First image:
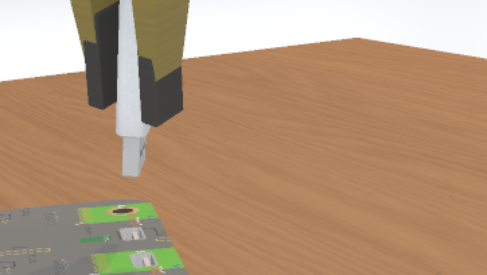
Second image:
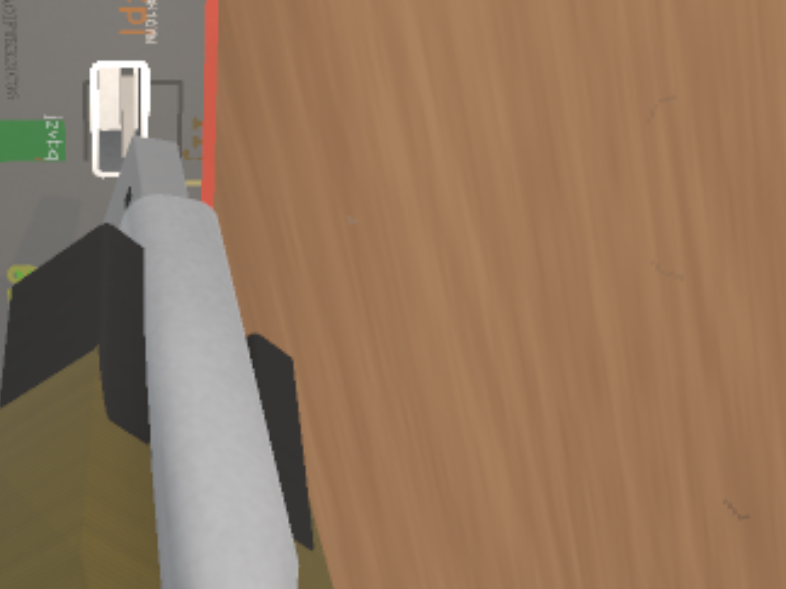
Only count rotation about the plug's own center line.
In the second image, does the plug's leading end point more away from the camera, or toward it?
away
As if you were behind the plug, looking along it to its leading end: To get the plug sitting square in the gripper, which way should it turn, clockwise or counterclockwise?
clockwise
